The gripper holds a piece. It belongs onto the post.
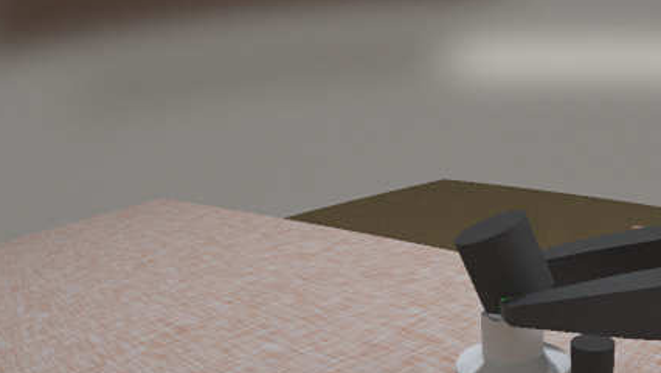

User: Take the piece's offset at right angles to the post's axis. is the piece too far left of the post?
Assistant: no

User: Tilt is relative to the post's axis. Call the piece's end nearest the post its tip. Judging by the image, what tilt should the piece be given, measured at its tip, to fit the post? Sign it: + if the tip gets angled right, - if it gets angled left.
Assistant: -20°

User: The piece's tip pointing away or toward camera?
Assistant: away

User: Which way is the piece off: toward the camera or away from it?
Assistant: Toward the camera, 4 mm.
